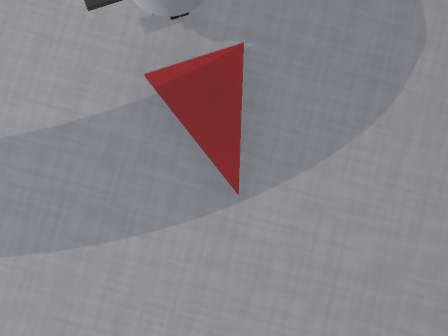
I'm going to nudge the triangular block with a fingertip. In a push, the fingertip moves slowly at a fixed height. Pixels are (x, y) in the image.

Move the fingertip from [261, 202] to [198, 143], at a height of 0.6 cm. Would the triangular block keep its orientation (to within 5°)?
No.
